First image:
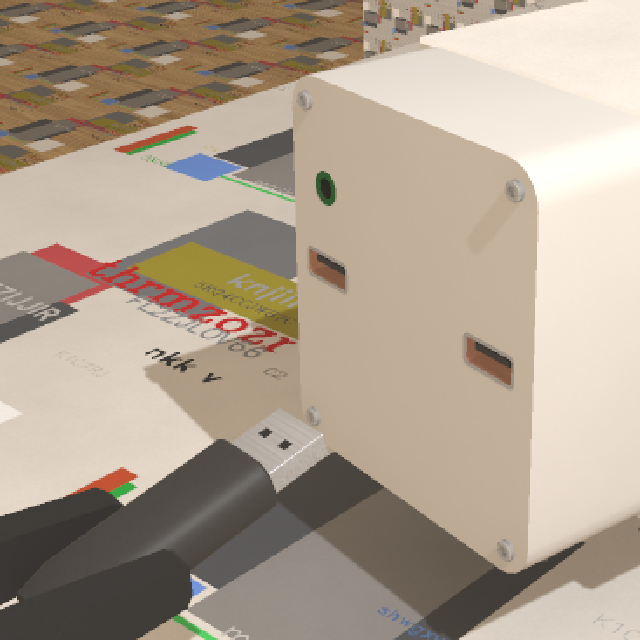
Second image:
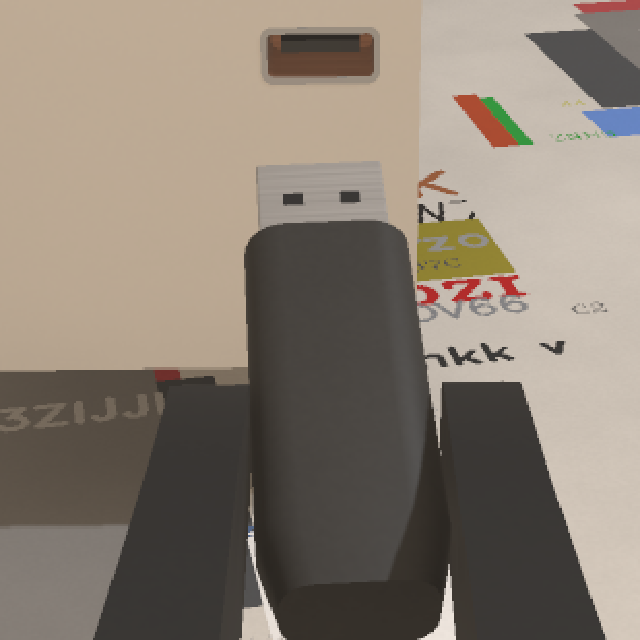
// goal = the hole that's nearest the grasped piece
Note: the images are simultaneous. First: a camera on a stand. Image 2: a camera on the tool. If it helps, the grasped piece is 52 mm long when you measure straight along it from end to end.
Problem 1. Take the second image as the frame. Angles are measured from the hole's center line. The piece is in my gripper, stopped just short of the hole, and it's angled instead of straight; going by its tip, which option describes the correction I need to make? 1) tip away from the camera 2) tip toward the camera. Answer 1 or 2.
1
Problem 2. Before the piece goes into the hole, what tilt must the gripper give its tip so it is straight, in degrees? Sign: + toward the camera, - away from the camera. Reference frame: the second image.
-15°
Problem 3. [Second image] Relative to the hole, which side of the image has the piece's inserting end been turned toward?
Left
